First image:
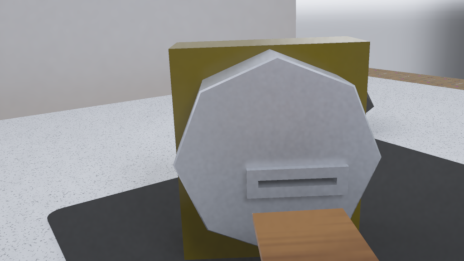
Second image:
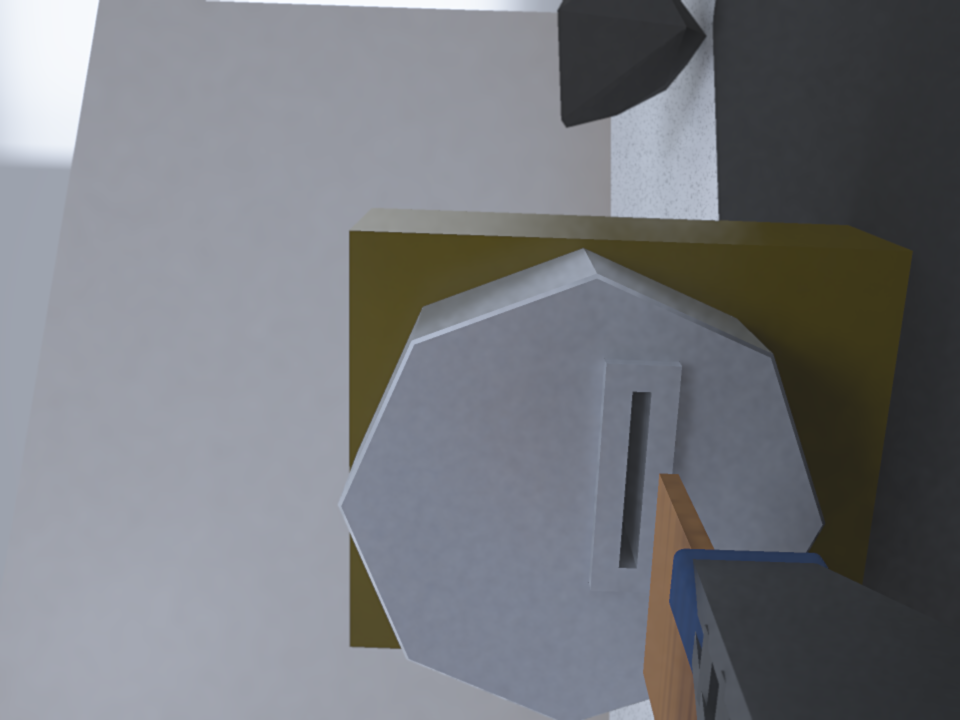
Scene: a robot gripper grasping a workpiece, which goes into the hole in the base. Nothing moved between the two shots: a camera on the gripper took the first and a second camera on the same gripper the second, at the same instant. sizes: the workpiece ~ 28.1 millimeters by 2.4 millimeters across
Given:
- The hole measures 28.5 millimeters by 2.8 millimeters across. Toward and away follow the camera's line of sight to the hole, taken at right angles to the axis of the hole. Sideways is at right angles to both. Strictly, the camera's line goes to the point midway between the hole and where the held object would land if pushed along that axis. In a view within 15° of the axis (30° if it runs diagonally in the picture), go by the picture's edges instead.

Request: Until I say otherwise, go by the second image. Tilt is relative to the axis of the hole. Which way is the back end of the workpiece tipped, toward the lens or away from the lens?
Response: Toward the lens
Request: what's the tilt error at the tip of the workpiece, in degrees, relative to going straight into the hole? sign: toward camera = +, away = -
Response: -2°
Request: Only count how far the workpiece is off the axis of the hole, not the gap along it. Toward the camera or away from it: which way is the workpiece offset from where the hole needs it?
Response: Away
